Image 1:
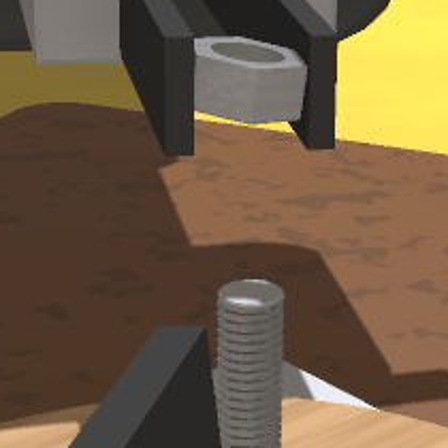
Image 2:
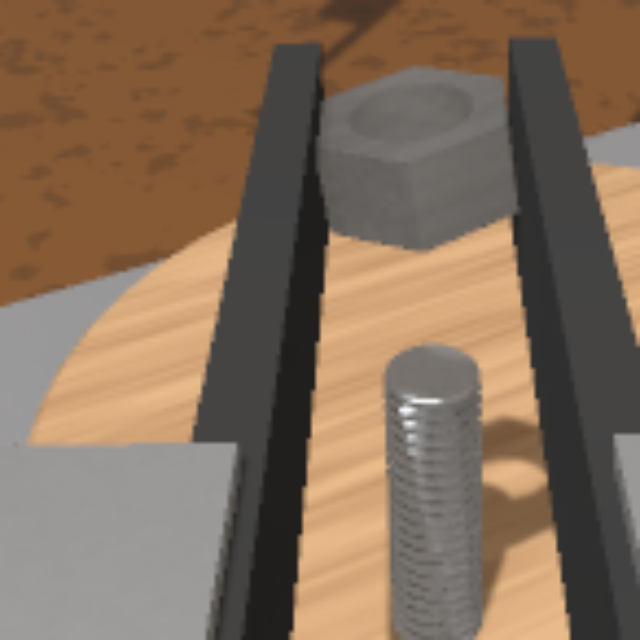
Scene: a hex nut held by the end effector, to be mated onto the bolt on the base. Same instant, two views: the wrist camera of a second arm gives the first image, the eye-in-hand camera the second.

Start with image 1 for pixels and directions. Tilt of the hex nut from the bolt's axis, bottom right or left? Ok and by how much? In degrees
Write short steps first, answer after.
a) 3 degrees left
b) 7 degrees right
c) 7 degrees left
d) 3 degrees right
Bottom at (240,107)
10 mm back along its center line: (251,26)
If it were straight, that would be at (241,25)
The difference has a component of 10.5 px right
At about 8.73 px/mm, that's 10.5 / 8.73 = 1.2 mm
Its tail end leans asin(1.2 / 10) = 7° that way, so its bottom points left
Answer: c
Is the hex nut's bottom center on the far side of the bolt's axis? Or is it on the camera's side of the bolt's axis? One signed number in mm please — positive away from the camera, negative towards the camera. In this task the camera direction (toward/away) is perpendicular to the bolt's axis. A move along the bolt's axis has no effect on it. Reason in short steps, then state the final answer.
Image 1: bottom at (240,107), bolt at (250,291)
Image 2: bottom at (425,198), bolt at (432,371)
Let g be the gap along the axis, d the offset away from image 1's camera, and s the offset to the right in image 1
s ≈ -1.4 mm
In image 1 it looks 22.2 mm out along the axis: 0.91 g + 0.41 d = 22.2
In image 2 it looks 11.5 mm out along the axis: 0.81 g - 0.58 d + 0.11 s = 11.5
Solving: g = 20.5 mm, d = 8.6 mm
Answer: 8.6
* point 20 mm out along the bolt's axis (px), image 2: (426,148)
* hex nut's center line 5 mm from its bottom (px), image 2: (415,134)
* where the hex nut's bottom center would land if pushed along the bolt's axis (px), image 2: (431,441)
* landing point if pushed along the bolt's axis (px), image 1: (239,264)
